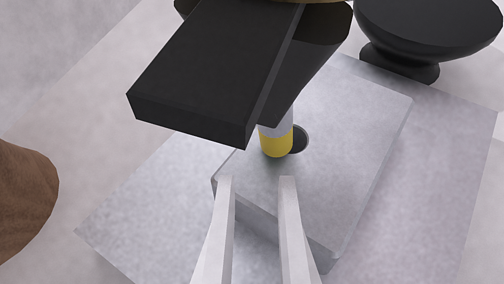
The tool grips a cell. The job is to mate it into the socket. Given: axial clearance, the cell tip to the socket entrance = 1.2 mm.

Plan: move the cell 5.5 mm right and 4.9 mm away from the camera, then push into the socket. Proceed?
No. Tilt the cell's top 5° right and 8° away from the camera, pivoting on its lower end. Then make that move, and guide it straight in.

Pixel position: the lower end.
[276, 143]

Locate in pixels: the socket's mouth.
[289, 138]

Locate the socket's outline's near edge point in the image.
[287, 152]

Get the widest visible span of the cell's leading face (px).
32

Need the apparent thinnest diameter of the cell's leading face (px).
28

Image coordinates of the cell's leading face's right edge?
[292, 144]

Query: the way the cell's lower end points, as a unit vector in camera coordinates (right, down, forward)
[0.11, 0.50, 0.86]

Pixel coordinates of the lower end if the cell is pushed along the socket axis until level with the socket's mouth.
[276, 145]
